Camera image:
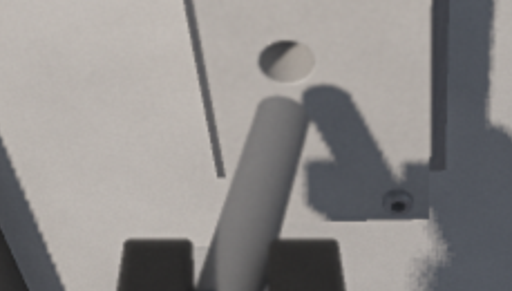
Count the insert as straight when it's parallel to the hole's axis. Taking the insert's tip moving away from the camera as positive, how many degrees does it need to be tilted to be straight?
4°
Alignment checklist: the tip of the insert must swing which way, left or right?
left
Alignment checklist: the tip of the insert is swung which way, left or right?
right
